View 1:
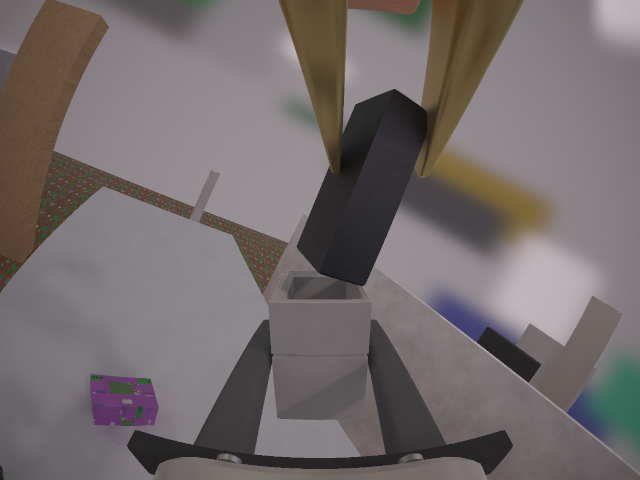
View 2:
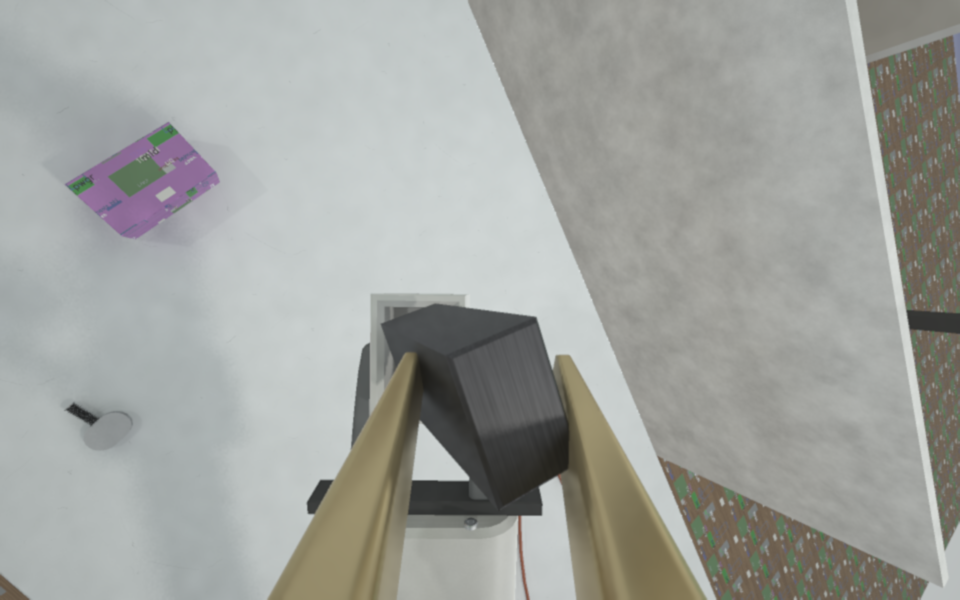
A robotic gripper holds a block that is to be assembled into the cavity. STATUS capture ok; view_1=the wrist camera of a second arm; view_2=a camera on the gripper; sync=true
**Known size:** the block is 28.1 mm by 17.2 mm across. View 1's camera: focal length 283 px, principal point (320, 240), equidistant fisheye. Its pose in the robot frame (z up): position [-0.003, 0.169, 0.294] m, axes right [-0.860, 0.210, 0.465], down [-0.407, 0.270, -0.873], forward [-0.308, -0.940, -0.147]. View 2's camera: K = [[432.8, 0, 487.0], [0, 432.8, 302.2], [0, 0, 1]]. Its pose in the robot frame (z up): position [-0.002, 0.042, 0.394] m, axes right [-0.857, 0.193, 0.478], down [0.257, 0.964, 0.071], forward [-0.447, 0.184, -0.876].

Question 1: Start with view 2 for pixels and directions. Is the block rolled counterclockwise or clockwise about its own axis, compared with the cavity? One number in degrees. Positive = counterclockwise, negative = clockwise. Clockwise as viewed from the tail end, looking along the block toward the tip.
20.0
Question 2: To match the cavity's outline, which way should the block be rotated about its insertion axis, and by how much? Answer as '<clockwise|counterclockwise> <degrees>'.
clockwise 20.0
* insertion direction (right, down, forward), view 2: [-0.01, -0.03, 1.00]
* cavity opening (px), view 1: (320, 282)
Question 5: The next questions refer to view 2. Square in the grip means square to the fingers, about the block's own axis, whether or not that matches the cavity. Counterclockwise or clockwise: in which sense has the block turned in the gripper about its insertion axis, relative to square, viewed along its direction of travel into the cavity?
Counterclockwise
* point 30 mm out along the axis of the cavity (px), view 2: (399, 378)
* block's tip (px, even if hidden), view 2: (423, 356)
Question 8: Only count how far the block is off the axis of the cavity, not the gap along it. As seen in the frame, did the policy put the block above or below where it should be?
Above
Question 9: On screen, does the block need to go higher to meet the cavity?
No
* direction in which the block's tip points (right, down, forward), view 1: [-0.38, 0.92, 0.12]
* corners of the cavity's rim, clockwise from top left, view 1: (293, 272), (346, 272), (356, 297), (283, 297)
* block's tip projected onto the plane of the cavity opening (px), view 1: (326, 281)
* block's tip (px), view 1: (326, 266)
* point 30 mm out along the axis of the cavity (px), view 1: (320, 197)
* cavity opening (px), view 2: (417, 359)
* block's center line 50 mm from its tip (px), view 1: (380, 137)
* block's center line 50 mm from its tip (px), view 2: (489, 395)
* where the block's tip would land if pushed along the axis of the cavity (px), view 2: (425, 354)
